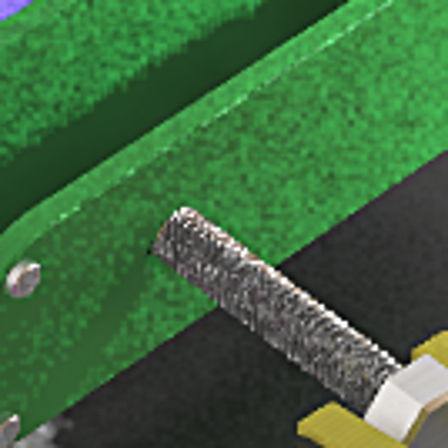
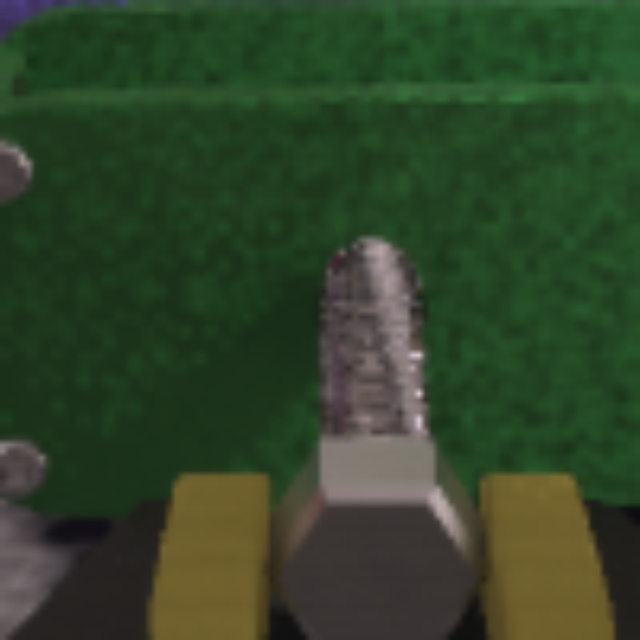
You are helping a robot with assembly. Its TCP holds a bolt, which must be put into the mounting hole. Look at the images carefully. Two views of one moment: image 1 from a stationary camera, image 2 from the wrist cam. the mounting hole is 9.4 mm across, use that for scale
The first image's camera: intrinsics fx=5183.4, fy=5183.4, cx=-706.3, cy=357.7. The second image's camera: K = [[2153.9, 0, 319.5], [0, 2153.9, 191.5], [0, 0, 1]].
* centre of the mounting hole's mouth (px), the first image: (168, 246)
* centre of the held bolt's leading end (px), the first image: (172, 231)
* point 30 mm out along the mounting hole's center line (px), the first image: (349, 367)
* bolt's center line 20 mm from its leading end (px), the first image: (287, 317)
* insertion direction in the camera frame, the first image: [-0.66, -0.52, 0.54]
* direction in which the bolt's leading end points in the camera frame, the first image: [-0.63, -0.56, 0.55]
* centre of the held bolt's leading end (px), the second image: (370, 281)
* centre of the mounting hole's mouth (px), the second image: (371, 312)
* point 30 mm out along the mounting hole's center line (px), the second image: (397, 482)
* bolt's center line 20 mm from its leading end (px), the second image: (373, 392)
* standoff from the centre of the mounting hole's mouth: 0.4 mm
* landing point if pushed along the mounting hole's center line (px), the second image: (370, 280)
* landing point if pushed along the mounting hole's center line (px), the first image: (170, 229)

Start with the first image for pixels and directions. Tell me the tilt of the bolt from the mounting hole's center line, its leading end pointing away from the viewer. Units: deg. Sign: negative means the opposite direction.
1

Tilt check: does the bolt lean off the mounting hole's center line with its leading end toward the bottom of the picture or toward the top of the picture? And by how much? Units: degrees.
3 degrees up

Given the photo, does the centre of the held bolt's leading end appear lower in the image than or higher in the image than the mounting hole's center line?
higher

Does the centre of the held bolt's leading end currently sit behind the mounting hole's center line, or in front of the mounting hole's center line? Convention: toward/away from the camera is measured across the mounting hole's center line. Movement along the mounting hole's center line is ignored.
in front
